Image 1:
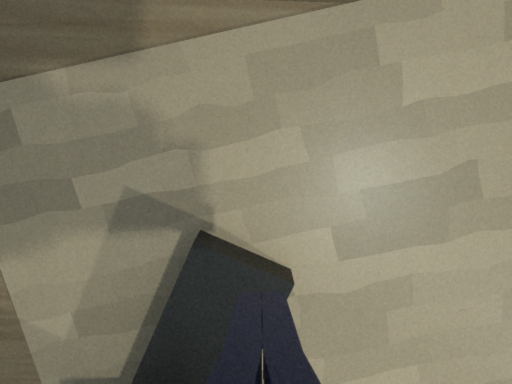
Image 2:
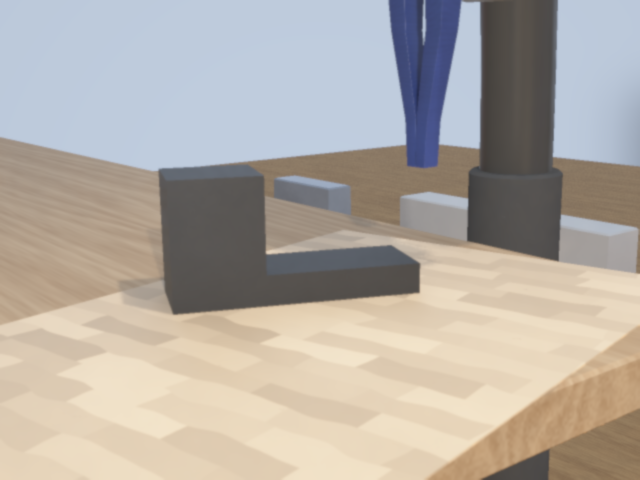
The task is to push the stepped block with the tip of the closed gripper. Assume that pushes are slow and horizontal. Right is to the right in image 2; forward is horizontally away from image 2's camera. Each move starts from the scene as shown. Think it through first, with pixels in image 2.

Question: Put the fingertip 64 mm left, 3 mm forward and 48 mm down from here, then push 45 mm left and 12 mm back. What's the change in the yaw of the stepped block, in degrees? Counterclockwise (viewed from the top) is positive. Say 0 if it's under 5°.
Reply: Center of mass: [249, 247]
Path: [313, 246] to [237, 251]
Looking along the push, its line passes 16 mm right of the center of mass.
Pushing on the right turns it counterclockwise.
Answer: 17

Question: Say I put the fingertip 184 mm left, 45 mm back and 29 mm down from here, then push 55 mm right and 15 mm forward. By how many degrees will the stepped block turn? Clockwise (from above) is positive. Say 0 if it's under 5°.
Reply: Center of mass: [249, 247]
Path: [92, 234] to [197, 227]
The line of the push goes through the center of mass.
That leaves almost no lever to turn it.
Answer: 0

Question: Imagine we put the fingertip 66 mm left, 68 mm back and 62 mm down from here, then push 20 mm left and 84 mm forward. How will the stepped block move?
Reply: Center of mass: [249, 247]
Path: [310, 302] to [279, 264]
Looking along the push, its line passes 24 mm right of the center of mass.
Pushing on the right turns it counterclockwise.
Answer: It slides, and turns counterclockwise by about 55° (seen from above).

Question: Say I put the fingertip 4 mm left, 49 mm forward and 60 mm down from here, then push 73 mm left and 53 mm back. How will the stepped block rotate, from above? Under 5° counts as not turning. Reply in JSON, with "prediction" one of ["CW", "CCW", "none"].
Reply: Center of mass: [249, 247]
Path: [406, 247] to [292, 269]
Looking along the push, its line passes 1 mm right of the center of mass.
The fingertip meets that side 69° from head-on, so it slides along it, and the force ends up left of the center of mass.
That turns it clockwise.
Answer: {"prediction": "CW"}

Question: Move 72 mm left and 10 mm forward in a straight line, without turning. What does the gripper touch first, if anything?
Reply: Path of the gripper's tip: [422, 166] to [299, 165]
Height above the table: 71 mm to 71 mm
Nothing is in the way.
Answer: Nothing
